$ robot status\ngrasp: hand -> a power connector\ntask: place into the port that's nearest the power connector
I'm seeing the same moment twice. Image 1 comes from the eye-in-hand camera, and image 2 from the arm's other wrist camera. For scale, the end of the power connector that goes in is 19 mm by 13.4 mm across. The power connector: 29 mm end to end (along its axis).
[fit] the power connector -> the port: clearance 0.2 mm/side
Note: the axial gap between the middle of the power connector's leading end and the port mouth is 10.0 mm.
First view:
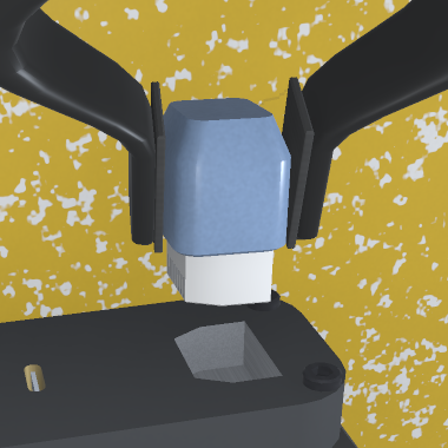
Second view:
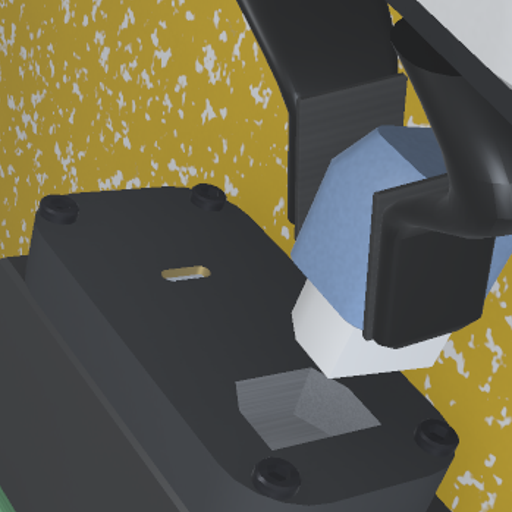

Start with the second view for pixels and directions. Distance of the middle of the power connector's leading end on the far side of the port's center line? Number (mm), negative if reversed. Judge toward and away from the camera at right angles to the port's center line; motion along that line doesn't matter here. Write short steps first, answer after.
The second view: tip at (353, 342), port at (300, 405)
The first view: tip at (214, 284), port at (223, 352)
Let g be the gap along the axis, d the offset away from the second view's camera, and s the offset to the right in the second view
s ≈ 3.6 mm
In the second view it looks 10.6 mm out along the axis: 0.81 g + 0.59 d - 0.01 s = 10.6
In the first view it looks -1.8 mm across the axis (right is positive): -0.85 d + 0.52 s = -1.8
Solving: g = 10.0 mm, d = 4.3 mm
Answer: 4.3
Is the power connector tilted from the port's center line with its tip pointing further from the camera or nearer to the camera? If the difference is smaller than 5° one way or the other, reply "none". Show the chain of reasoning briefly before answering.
Tip at (353, 342)
20 mm back along its center line: (416, 219)
If it were straight, that would be at (405, 217)
The difference has a component of 2.1 px further from the camera
At about 3.51 px/mm, that's 2.1 / 3.51 = 0.6 mm
Its tail end leans asin(0.6 / 20) = 2° that way, so its tip points nearer to the camera
Answer: none
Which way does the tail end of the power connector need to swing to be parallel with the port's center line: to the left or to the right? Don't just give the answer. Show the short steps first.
Tip at (353, 342)
20 mm back along its center line: (416, 219)
If it were straight, that would be at (405, 217)
The difference has a component of 11.8 px to the right
At about 7.93 px/mm, that's 11.8 / 7.93 = 1.5 mm
Its tail end leans asin(1.5 / 20) = 4° that way, so its tip points to the left
Answer: Left
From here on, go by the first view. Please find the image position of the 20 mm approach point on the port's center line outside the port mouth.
(225, 242)
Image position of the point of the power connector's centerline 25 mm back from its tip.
(218, 136)
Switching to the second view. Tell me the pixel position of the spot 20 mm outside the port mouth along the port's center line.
(346, 287)
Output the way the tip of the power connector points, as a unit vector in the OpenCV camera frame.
[-0.34, 0.72, 0.60]
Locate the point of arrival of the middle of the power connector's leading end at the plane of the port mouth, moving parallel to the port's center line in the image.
(331, 397)
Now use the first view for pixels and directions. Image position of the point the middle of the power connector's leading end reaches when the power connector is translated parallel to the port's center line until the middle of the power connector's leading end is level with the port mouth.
(213, 336)
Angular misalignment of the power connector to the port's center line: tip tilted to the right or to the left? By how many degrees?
Left, 1°
